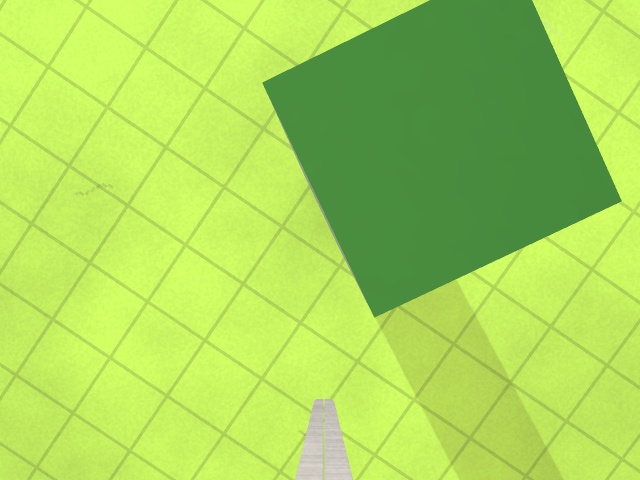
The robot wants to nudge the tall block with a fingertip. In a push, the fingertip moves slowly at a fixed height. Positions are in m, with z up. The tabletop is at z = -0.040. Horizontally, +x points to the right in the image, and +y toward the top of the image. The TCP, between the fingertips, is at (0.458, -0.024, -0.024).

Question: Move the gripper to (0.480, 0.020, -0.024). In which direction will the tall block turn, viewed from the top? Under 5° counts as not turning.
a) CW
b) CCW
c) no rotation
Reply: b

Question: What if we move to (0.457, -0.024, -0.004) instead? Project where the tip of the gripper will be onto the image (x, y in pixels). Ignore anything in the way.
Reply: (320, 458)

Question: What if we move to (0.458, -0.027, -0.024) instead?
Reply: (324, 423)

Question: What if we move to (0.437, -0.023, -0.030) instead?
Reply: (234, 394)

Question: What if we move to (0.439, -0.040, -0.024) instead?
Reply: (238, 479)
